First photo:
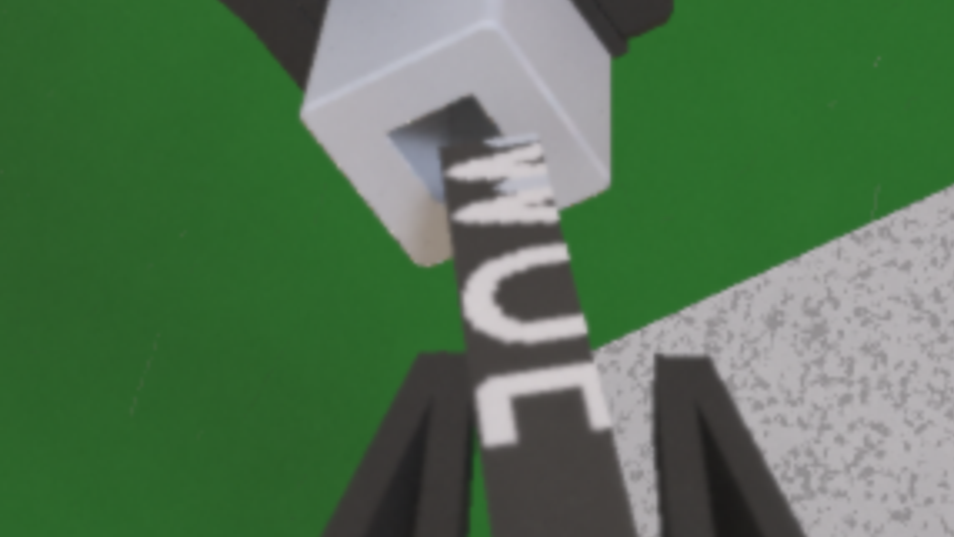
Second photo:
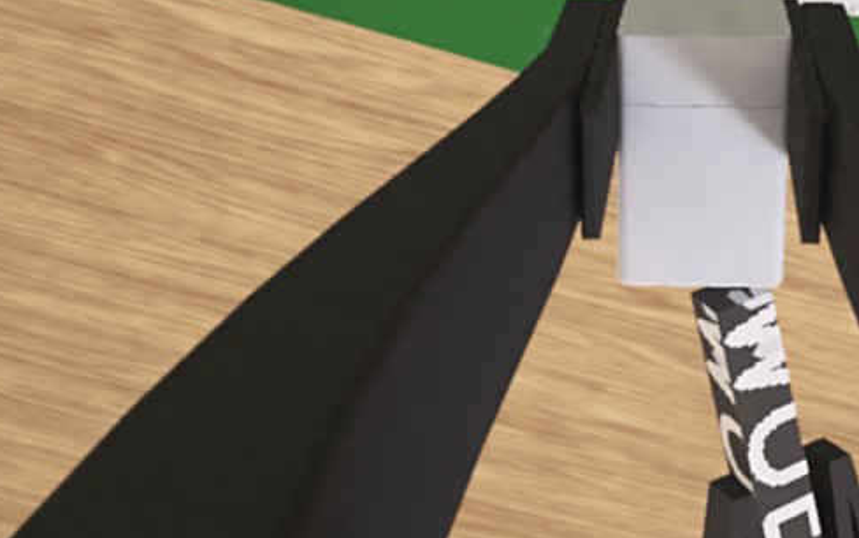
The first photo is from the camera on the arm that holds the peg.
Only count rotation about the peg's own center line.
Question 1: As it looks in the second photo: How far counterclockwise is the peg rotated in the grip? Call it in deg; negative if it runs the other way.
-5.5
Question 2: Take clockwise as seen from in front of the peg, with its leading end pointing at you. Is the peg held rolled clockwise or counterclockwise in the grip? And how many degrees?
Clockwise, 5.5 degrees
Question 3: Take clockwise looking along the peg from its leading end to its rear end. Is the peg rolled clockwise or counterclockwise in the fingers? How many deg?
Clockwise, 5.5 degrees
